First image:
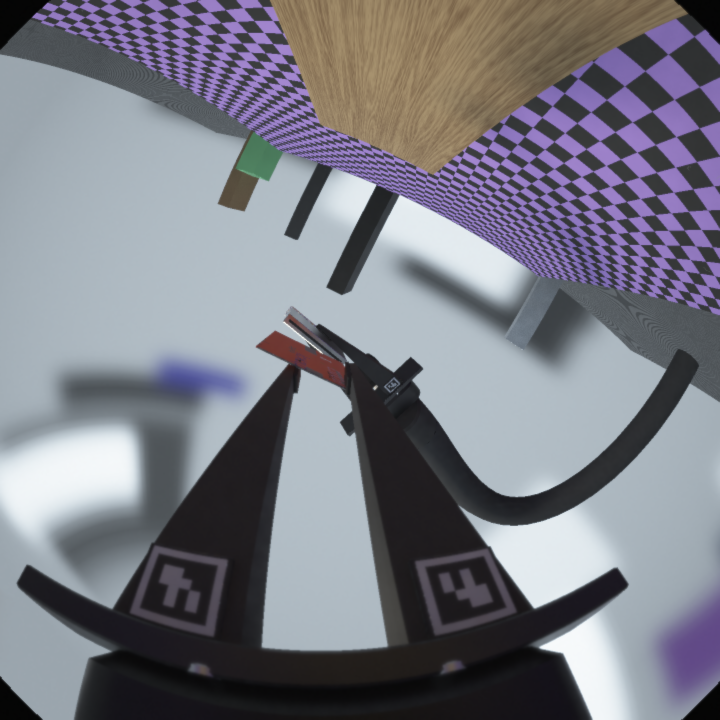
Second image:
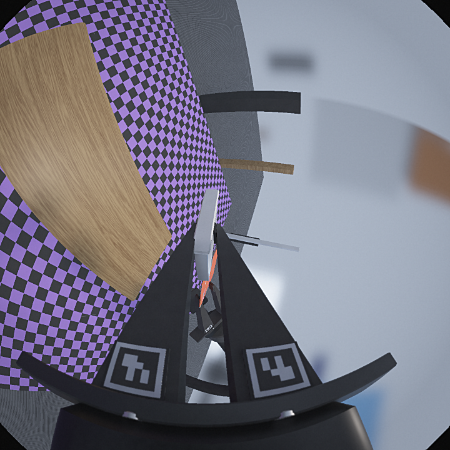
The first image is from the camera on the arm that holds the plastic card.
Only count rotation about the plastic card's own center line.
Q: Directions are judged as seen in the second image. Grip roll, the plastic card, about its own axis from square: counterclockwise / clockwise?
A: Counterclockwise

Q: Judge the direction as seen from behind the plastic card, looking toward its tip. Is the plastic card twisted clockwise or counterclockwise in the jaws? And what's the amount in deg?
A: Clockwise, 24°

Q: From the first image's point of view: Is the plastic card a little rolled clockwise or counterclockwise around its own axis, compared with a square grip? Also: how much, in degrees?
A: Clockwise, 24°

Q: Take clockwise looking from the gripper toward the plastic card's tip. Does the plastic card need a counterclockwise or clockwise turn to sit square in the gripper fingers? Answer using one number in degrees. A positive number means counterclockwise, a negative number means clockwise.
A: 24
